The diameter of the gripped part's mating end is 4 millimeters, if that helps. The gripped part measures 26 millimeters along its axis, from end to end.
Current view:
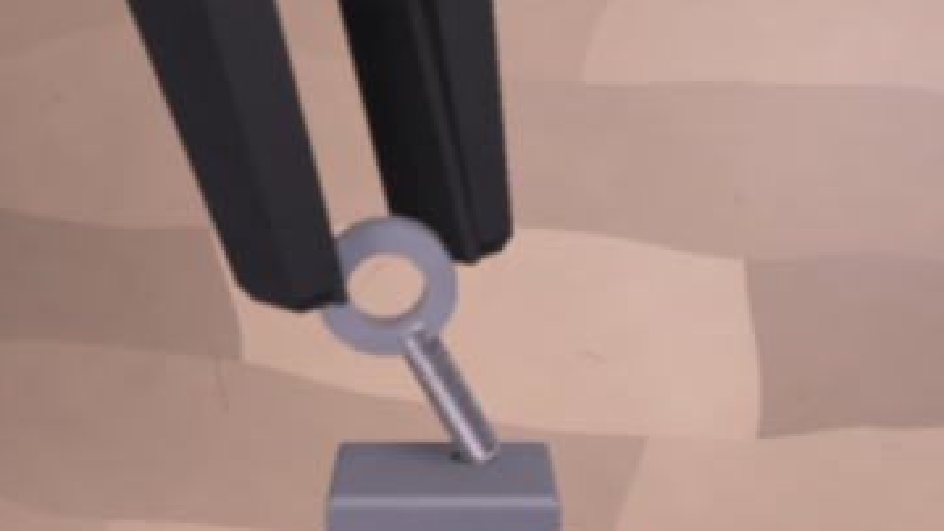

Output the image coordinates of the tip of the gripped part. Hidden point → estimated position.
x=482, y=452
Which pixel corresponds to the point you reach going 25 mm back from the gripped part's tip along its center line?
x=357, y=236
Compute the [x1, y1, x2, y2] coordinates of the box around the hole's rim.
[449, 450, 495, 463]
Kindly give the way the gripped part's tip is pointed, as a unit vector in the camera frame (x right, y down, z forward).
[0.46, 0.82, 0.35]
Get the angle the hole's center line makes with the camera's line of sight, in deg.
73 degrees
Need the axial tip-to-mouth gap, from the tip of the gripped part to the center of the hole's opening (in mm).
1.0 mm
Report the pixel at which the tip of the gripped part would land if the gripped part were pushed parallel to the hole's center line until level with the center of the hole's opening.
x=482, y=463
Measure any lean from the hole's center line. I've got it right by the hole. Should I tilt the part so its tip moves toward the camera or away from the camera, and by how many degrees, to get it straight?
Tip toward the camera, 14°
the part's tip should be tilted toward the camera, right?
yes
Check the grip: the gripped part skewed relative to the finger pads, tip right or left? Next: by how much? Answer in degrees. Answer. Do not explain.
right, 18 degrees
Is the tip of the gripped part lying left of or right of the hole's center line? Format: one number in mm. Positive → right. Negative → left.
1.0
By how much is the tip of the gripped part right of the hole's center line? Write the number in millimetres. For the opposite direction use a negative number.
1.0
